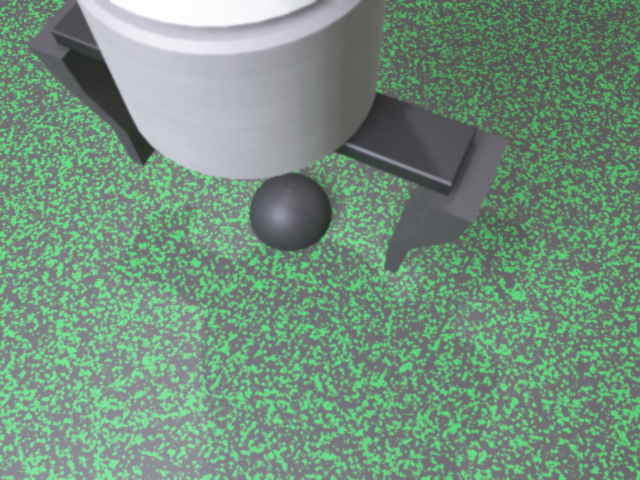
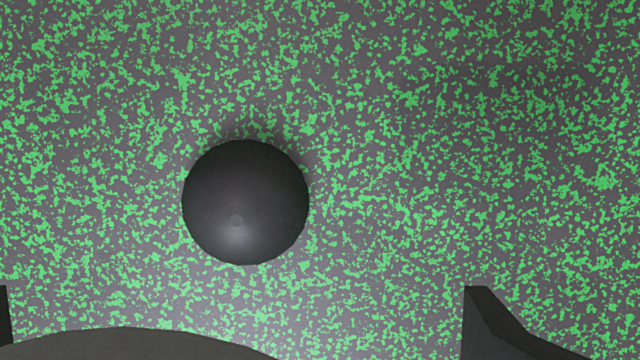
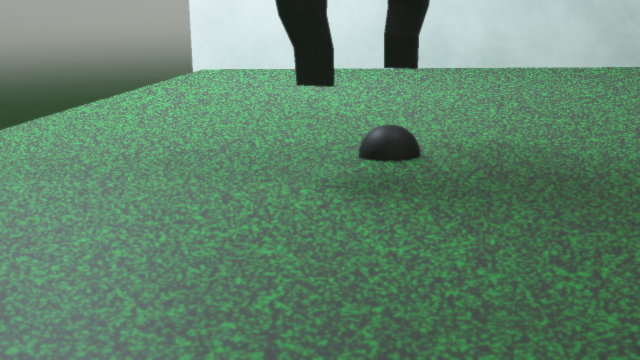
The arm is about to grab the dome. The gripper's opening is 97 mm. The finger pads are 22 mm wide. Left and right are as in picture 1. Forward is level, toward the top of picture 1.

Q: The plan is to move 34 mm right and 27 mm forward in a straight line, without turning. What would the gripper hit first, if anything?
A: Nothing
